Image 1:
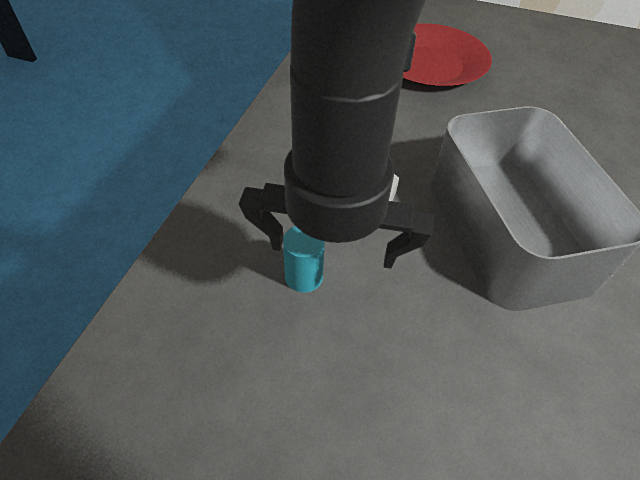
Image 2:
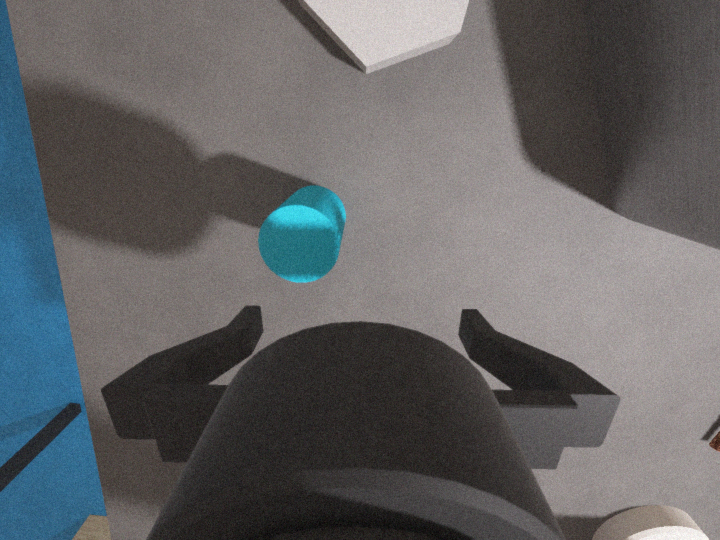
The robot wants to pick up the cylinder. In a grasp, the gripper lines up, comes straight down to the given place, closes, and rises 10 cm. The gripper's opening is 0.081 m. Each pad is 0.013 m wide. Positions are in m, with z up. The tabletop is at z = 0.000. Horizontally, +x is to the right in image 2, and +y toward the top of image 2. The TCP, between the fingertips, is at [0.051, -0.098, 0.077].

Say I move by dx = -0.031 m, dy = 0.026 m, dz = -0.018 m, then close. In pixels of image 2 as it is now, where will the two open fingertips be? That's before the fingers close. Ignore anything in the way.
[195, 246] and [384, 249]

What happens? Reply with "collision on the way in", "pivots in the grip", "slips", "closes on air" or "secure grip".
closes on air

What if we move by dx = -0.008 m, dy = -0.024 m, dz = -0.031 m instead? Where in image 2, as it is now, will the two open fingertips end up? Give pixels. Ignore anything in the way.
[268, 328] and [423, 331]

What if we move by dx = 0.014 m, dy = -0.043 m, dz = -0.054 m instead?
[317, 333] and [450, 335]

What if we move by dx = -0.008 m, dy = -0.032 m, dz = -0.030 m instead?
[270, 342] and [422, 345]

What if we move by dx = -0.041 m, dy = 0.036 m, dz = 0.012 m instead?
[120, 243] and [360, 247]
